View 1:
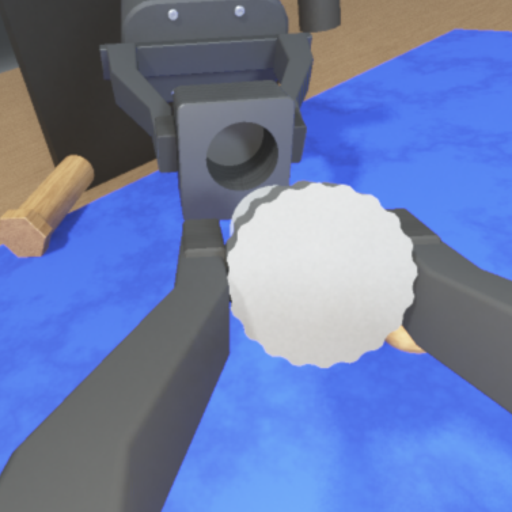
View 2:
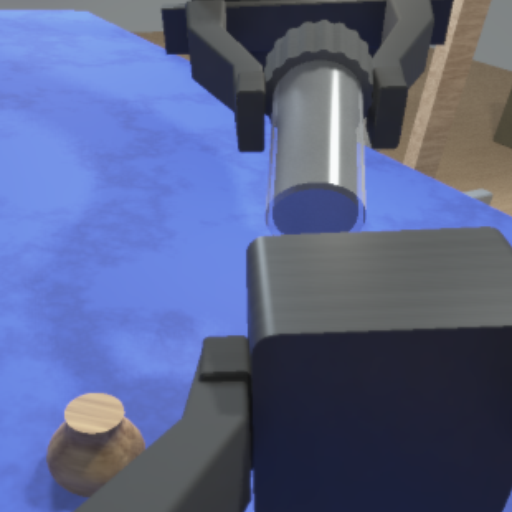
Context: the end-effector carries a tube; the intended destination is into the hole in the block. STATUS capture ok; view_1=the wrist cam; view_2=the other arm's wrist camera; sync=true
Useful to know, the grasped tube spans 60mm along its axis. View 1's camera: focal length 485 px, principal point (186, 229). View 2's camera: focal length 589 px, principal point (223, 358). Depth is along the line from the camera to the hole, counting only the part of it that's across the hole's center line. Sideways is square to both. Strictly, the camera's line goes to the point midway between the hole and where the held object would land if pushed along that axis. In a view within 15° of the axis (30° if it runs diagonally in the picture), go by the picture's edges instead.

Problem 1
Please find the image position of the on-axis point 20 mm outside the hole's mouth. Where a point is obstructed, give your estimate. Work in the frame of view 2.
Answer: (333, 278)

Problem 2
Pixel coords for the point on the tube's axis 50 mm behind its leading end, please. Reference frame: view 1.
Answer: (308, 265)

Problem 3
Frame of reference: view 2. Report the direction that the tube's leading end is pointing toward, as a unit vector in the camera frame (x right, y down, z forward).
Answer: [-0.09, 0.88, -0.46]

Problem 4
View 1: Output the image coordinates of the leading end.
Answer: (274, 230)

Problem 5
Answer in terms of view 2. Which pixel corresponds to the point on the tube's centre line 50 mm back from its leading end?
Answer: (317, 94)

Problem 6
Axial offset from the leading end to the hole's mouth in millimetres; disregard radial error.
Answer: 52 mm

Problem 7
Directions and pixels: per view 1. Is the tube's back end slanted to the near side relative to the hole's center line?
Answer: yes

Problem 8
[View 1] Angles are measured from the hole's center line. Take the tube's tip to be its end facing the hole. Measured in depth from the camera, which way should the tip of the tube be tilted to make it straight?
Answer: Toward the camera

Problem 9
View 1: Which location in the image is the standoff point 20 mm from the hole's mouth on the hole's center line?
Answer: (252, 178)

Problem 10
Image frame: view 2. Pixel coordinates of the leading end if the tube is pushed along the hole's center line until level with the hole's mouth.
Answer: (346, 344)

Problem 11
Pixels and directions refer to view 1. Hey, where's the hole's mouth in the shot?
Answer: (242, 157)

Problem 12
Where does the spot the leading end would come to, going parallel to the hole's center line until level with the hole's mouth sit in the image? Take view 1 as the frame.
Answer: (242, 164)

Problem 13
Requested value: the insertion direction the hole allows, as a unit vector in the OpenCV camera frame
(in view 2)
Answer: [0.00, 0.64, -0.77]

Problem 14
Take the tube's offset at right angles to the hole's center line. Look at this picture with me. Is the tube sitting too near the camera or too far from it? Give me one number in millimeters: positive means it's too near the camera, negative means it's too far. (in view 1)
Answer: -3 mm

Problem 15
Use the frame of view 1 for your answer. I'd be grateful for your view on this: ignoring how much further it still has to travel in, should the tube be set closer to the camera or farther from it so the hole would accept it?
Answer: closer

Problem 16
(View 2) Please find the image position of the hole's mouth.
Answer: (348, 334)

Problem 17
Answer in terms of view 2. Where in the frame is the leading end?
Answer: (314, 221)

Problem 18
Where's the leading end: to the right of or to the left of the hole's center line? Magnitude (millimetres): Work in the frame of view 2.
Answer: left, 1 mm

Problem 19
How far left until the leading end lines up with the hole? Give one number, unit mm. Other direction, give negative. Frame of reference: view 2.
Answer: -1
